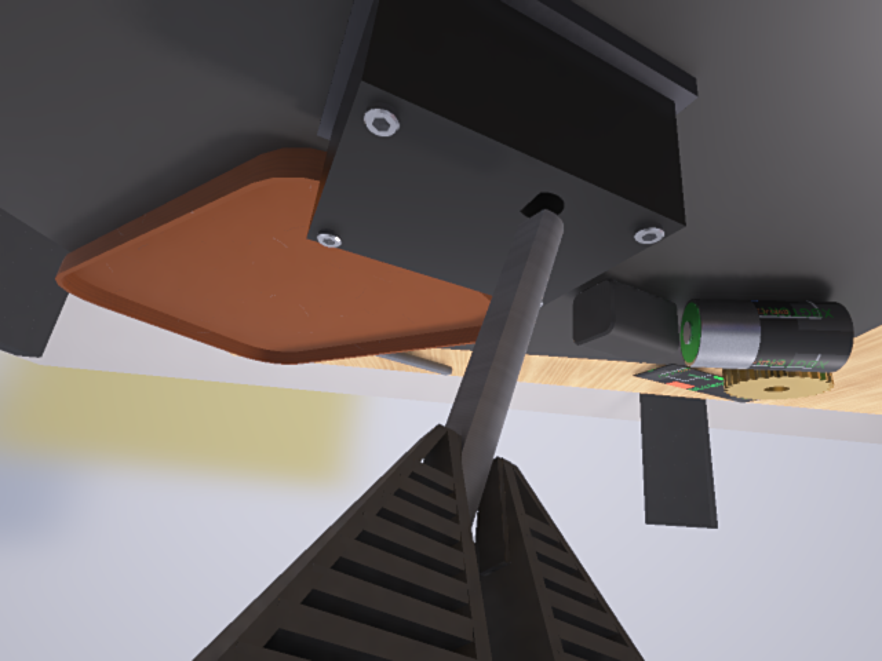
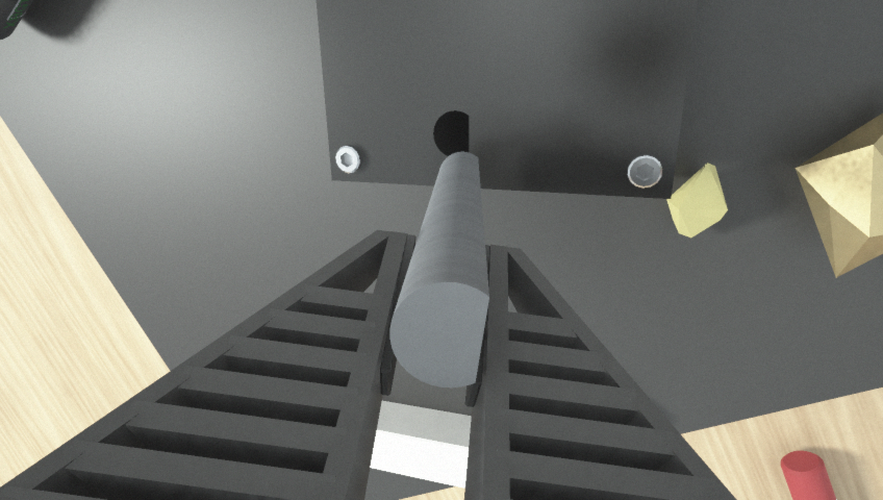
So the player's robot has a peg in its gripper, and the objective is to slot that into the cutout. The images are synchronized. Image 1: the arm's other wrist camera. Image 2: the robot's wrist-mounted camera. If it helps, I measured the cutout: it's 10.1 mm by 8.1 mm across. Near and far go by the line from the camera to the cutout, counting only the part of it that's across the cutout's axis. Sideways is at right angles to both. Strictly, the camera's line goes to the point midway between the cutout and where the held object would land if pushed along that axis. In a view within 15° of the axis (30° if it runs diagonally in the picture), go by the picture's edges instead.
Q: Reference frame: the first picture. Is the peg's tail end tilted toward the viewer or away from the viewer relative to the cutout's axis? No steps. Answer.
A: Toward
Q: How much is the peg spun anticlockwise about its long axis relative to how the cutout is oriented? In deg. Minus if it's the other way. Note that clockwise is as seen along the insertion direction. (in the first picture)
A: -8
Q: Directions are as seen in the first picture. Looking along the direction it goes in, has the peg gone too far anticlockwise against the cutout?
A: No
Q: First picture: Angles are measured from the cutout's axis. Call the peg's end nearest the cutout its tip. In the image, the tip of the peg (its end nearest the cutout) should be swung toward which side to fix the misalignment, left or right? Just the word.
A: left
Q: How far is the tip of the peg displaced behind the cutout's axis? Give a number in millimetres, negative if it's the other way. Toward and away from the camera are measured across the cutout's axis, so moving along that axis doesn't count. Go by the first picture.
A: -8.0
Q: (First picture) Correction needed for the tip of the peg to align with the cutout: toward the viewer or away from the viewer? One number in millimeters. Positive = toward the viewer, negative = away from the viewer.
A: -8.0
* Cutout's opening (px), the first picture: [541, 206]
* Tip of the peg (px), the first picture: [540, 225]
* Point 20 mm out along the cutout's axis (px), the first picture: [538, 286]
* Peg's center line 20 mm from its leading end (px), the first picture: [512, 306]
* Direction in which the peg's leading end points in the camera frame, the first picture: [0.33, -0.84, 0.43]
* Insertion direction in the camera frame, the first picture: [0.10, -0.93, 0.35]
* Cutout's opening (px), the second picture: [455, 134]
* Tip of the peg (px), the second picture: [462, 175]
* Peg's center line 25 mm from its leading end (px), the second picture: [459, 205]
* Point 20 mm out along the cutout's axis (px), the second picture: [423, 148]
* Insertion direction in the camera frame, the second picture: [0.31, -0.32, 0.89]
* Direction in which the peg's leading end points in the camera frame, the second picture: [0.05, -0.33, 0.94]
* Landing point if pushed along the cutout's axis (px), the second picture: [475, 165]
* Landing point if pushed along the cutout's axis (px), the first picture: [542, 182]
